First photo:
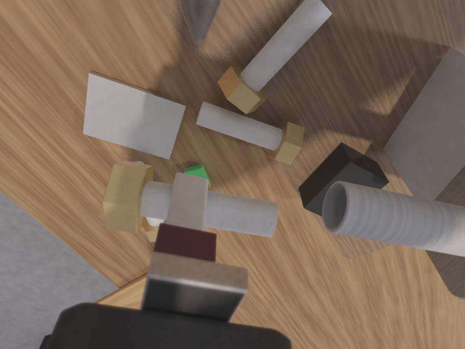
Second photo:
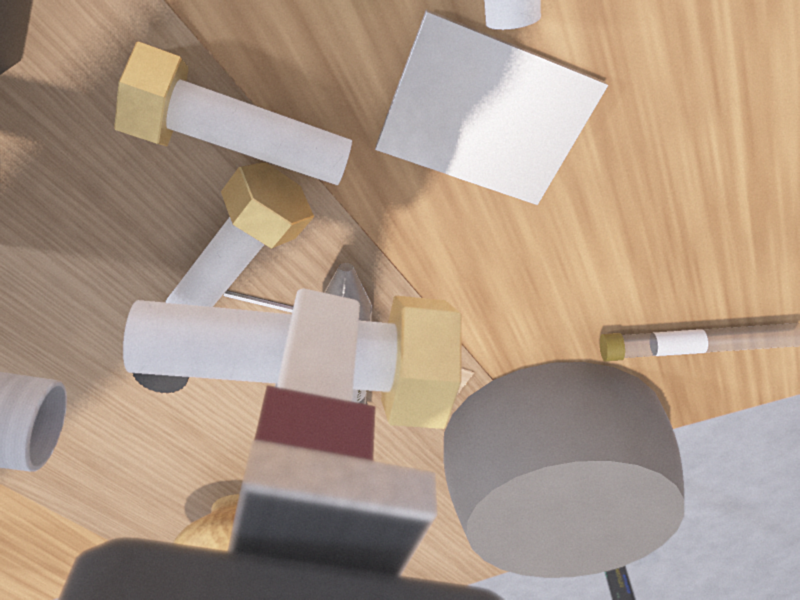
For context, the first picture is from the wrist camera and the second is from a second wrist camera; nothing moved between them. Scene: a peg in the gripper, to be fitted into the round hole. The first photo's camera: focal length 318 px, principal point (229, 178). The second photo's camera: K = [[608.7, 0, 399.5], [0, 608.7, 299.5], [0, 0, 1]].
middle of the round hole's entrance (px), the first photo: (334, 206)
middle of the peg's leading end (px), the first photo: (273, 219)
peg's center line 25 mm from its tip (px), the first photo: (223, 211)
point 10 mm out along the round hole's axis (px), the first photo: (312, 201)
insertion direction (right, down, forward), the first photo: [0.97, 0.19, 0.14]
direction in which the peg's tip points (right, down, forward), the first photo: [0.98, 0.17, 0.06]
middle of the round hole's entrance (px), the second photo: (48, 425)
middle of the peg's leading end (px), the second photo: (134, 336)
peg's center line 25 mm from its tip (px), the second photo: (240, 344)
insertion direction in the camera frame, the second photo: [-0.97, -0.18, -0.16]
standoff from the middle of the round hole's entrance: 18 mm
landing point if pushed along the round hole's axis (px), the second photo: (56, 323)
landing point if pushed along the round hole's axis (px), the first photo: (306, 225)
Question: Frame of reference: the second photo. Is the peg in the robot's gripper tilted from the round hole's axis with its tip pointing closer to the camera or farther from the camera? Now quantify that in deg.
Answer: 1° farther
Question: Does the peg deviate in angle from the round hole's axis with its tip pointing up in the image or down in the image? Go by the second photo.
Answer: down
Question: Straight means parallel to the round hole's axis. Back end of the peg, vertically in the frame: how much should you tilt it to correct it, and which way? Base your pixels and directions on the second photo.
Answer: 5°, down
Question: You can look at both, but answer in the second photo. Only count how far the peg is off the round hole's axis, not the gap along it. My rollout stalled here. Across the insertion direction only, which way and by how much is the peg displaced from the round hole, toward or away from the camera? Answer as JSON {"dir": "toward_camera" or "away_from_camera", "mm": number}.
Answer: {"dir": "toward_camera", "mm": 12}
